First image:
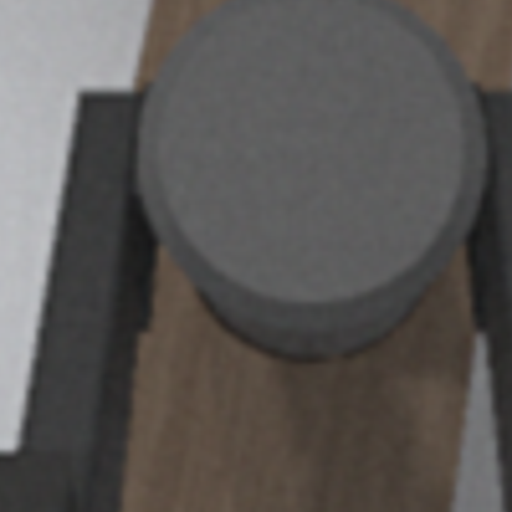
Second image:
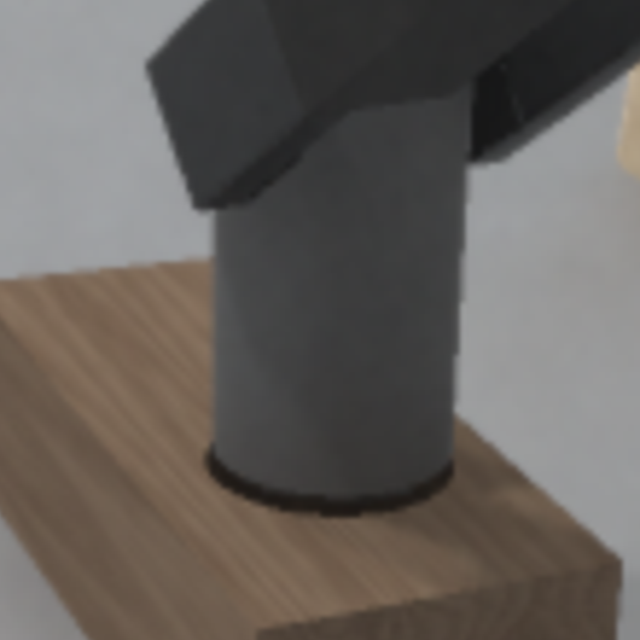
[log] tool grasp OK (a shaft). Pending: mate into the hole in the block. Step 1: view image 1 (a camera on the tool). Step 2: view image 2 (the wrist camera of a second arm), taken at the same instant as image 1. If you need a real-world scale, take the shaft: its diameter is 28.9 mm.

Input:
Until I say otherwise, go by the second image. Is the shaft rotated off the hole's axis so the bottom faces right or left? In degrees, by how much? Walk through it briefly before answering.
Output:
Bottom at [332, 458]
30 mm back along its center line: [339, 221]
If it were straight, that would be at [340, 221]
The difference has a component of 1.0 px left
At about 8.78 px/mm, that's 1.0 / 8.78 = 0.1 mm
Its top leans asin(0.1 / 30) = 0° that way
Final answer: 0°
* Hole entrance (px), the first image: [310, 228]
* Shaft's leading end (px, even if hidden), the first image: [313, 226]
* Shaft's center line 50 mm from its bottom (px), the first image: [312, 165]
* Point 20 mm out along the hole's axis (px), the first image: [310, 208]
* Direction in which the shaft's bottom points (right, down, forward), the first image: [0.00, 0.33, 0.94]
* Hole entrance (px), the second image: [330, 461]
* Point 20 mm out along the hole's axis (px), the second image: [335, 305]
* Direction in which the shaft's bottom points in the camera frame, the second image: [-0.08, 0.87, 0.49]
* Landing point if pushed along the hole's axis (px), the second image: [332, 459]
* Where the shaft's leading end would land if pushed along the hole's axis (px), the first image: [313, 227]
